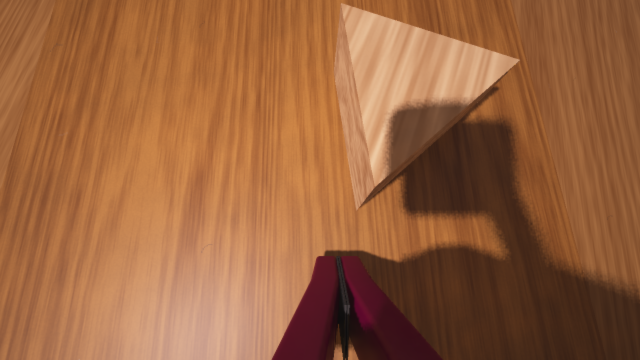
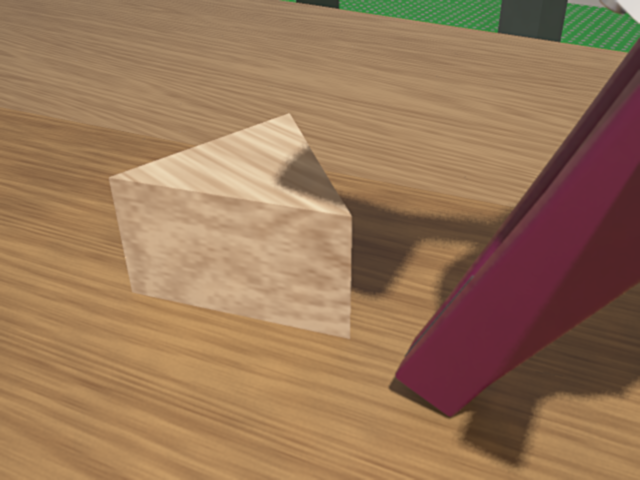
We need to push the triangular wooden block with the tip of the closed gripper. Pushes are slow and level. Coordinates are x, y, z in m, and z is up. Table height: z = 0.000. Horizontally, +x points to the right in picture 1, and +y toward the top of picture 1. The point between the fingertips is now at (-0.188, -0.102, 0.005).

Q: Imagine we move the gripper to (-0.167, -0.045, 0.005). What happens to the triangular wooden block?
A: It slides along with almost no turn.
